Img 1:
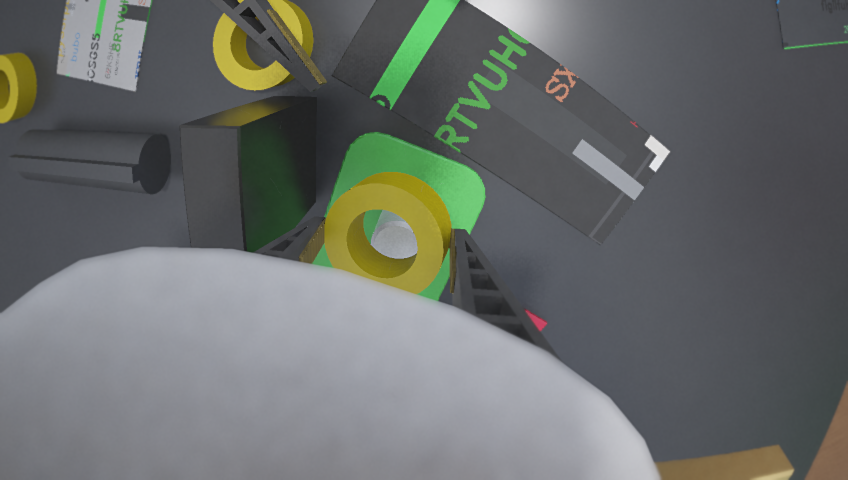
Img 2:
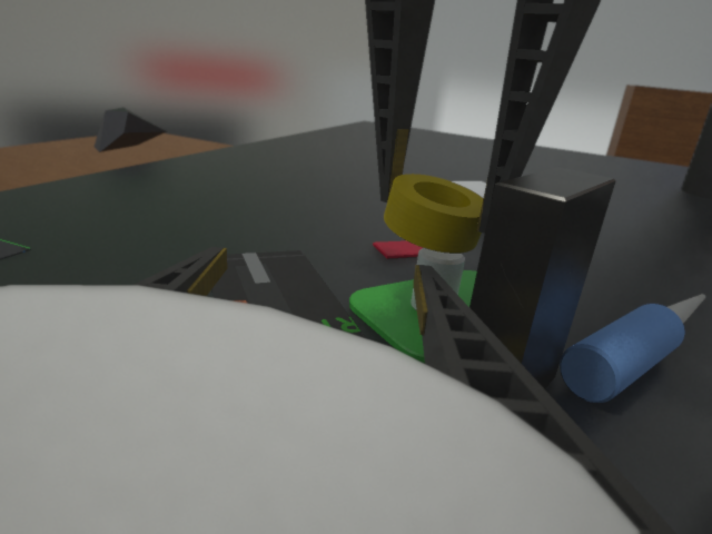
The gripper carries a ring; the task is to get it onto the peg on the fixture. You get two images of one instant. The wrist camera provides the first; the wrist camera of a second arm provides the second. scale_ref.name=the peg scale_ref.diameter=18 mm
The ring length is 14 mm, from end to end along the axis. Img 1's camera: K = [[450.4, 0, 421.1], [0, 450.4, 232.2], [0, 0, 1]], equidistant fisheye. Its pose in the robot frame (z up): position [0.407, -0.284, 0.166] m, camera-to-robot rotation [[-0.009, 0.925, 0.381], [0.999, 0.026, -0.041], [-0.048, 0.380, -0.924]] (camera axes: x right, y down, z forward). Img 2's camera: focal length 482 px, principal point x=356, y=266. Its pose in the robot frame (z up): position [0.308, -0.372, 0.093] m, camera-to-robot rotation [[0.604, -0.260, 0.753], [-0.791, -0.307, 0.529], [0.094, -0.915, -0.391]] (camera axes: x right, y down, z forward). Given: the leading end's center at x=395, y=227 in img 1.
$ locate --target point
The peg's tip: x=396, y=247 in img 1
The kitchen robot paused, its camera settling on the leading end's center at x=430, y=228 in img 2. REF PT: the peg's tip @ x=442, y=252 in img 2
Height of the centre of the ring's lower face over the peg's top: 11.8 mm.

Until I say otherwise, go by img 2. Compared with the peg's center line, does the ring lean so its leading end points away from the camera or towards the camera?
away

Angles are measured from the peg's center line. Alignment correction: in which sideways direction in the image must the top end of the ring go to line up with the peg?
Left

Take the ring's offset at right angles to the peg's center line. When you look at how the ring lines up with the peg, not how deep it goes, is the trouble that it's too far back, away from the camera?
No

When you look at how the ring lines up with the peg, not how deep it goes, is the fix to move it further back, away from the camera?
Yes

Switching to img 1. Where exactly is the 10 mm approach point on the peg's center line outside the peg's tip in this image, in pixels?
x=393, y=260

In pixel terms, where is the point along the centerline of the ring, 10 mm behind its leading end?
x=385, y=239

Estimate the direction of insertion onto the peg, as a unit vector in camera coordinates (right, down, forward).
[0.05, -0.38, 0.92]

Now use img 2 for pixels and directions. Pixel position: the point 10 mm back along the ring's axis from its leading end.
x=438, y=203

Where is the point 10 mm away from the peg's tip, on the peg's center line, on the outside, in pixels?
x=446, y=227

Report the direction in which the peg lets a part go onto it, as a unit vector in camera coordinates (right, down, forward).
[-0.09, 0.92, 0.39]

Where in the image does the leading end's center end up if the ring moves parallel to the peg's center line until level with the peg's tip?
x=425, y=259

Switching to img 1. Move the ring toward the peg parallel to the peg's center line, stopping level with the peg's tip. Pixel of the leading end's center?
x=398, y=214
